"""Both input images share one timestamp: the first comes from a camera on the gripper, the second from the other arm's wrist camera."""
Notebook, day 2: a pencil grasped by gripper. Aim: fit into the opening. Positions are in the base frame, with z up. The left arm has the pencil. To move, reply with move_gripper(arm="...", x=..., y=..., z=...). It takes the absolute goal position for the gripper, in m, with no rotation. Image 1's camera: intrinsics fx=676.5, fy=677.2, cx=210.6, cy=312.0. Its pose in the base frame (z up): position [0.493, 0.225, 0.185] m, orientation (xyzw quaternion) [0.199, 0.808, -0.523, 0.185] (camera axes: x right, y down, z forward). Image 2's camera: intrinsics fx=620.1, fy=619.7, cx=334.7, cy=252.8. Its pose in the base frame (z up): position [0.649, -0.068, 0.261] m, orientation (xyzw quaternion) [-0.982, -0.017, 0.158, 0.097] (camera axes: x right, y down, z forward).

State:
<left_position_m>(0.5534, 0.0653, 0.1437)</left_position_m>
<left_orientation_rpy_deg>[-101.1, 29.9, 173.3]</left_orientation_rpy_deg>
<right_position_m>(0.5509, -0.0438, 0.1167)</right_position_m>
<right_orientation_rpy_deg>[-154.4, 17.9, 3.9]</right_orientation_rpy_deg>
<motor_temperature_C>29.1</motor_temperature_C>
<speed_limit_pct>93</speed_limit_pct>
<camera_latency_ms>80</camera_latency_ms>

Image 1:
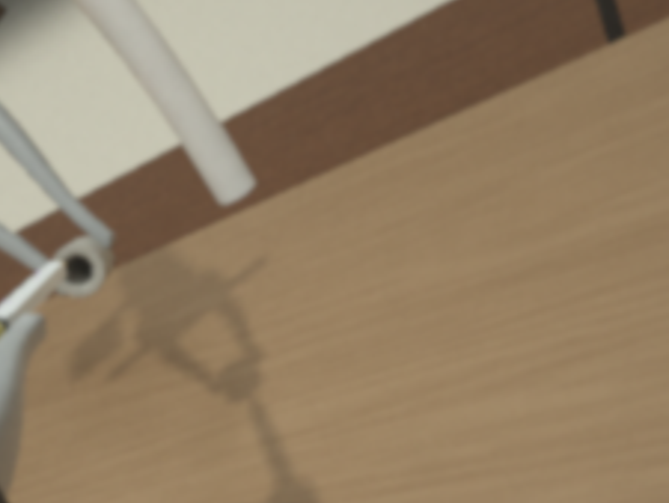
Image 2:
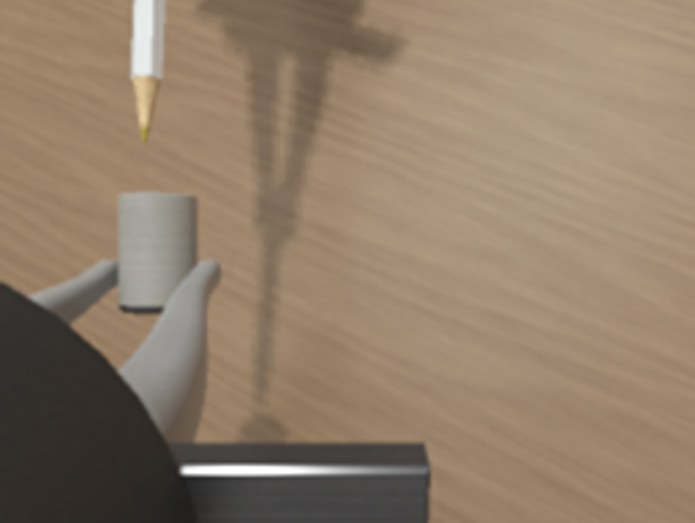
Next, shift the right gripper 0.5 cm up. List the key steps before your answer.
Now at (0.5509, -0.0438, 0.1167)
Move by (0.0000, 0.0000, 0.0050)
x: 0.5509 + 0.0000 = 0.5509
y: -0.0438 + 0.0000 = -0.0438
z: 0.1167 + 0.0050 = 0.1217
Answer: move_gripper(arm="right", x=0.5509, y=-0.0438, z=0.1217)

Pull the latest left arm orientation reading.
[-101.1, 29.9, 173.3]

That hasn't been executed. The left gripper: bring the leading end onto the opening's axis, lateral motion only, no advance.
move_gripper(arm="left", x=0.5539, y=0.0664, z=0.1384)
